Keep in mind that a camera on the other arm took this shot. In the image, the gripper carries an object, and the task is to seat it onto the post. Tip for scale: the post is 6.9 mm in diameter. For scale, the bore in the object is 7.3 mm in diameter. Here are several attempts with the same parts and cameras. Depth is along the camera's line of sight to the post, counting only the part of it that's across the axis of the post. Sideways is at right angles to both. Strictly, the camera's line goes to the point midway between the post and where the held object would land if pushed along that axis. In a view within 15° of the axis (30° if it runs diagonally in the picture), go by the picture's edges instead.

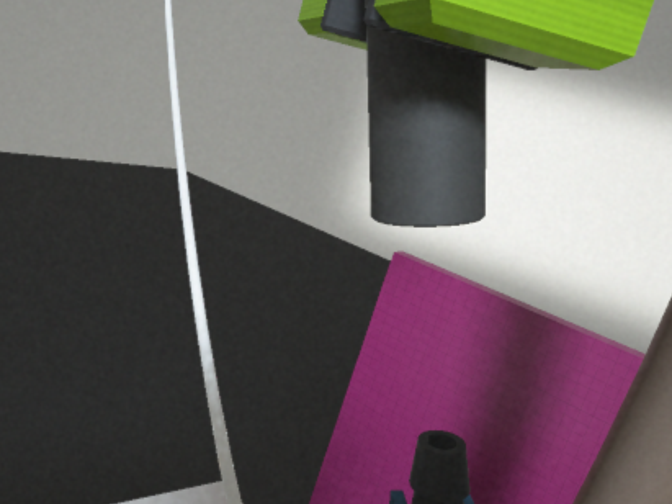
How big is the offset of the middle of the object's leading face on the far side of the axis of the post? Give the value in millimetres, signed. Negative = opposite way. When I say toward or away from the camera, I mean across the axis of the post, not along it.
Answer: 4
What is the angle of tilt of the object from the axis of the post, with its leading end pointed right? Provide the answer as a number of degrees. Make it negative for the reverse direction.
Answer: 3.3
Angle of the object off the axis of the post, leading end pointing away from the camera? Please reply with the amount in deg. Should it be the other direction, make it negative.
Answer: -0.5

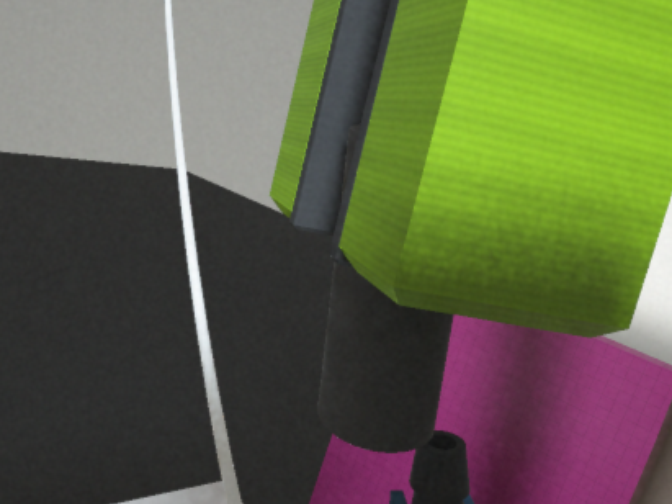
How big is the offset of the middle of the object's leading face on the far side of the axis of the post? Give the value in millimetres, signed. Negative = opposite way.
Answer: -4
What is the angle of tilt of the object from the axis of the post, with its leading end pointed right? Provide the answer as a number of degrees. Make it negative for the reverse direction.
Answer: -5.2
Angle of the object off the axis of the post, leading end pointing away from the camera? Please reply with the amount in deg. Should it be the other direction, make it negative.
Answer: 3.4

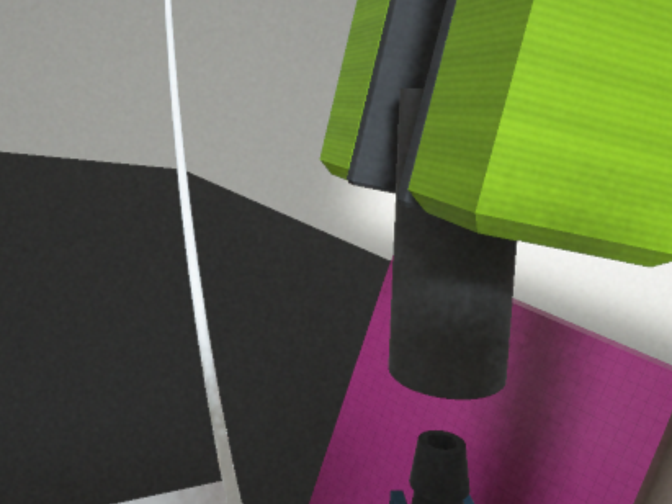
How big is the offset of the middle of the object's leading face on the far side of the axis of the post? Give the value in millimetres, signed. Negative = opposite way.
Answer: 0
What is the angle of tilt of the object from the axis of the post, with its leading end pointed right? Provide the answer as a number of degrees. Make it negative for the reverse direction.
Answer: 0.0
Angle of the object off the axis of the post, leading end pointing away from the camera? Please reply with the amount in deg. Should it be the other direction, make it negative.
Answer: 0.0

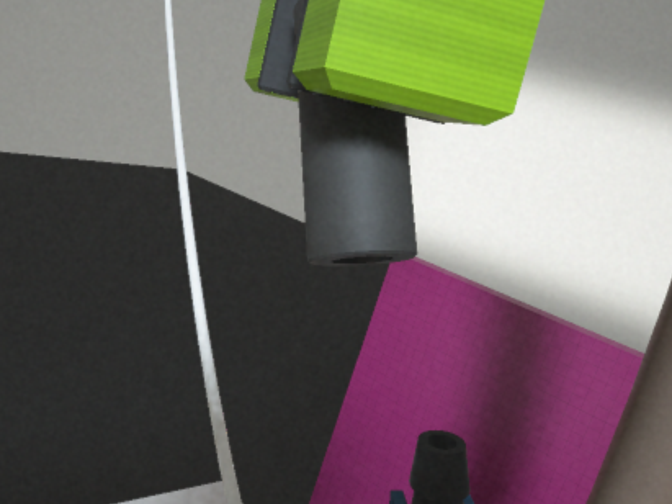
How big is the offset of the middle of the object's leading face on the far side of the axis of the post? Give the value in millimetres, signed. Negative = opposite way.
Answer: 3
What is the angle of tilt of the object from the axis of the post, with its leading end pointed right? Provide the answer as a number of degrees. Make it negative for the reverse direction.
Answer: 7.1
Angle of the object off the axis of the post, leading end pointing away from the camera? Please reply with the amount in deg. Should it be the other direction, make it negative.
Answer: -19.9

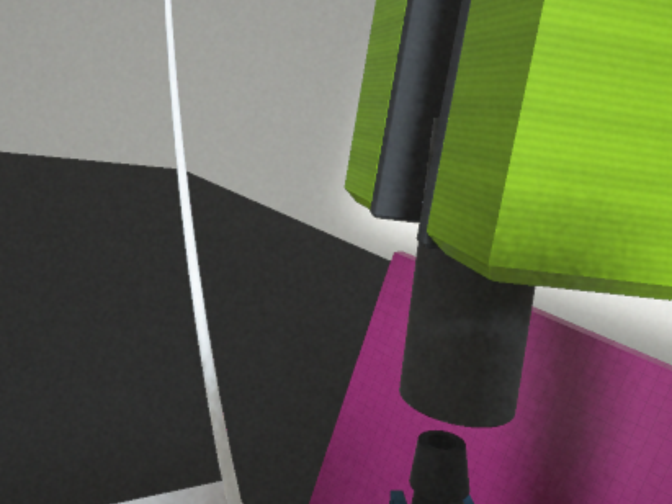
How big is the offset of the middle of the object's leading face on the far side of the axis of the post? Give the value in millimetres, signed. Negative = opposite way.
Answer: 1
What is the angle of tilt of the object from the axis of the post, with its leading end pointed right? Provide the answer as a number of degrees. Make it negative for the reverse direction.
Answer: -4.0
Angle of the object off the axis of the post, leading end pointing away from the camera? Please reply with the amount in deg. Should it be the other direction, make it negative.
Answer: -3.2

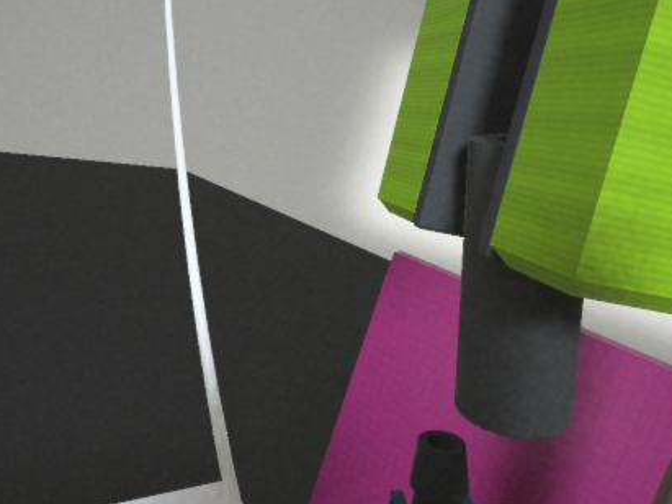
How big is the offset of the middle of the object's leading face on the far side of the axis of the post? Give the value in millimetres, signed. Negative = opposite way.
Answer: 5
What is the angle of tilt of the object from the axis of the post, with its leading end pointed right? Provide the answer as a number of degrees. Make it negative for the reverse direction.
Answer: 0.3
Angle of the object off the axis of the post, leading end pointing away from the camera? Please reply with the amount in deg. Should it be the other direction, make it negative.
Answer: 2.8

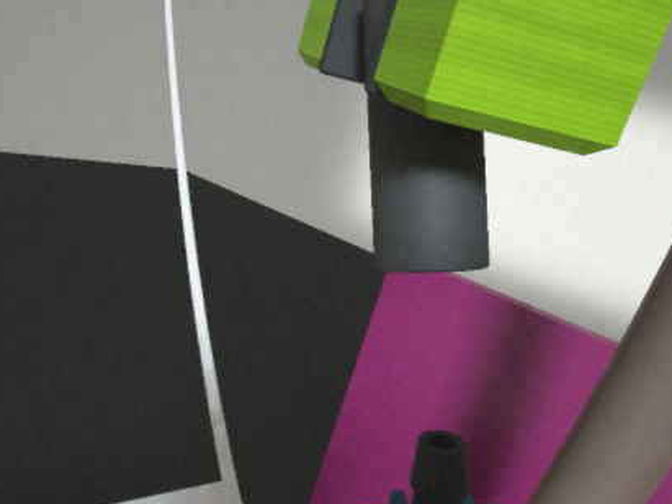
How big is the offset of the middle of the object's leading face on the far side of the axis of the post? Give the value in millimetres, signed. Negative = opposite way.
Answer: 3
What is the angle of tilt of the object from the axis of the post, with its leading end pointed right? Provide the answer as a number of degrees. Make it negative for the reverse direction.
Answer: 5.5
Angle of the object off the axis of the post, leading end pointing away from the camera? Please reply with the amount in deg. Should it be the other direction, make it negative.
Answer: -10.0

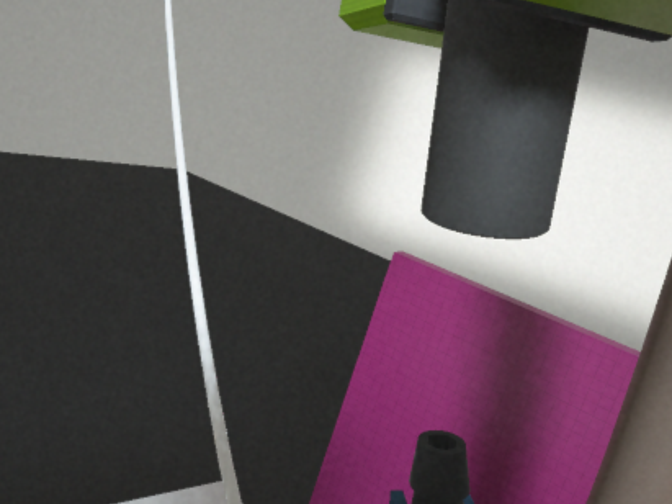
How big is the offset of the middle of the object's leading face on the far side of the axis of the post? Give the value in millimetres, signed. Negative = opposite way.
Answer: -2
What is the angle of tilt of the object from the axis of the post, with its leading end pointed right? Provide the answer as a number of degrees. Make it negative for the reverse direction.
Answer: -4.7
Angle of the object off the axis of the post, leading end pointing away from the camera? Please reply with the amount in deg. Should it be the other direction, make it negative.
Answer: 5.3
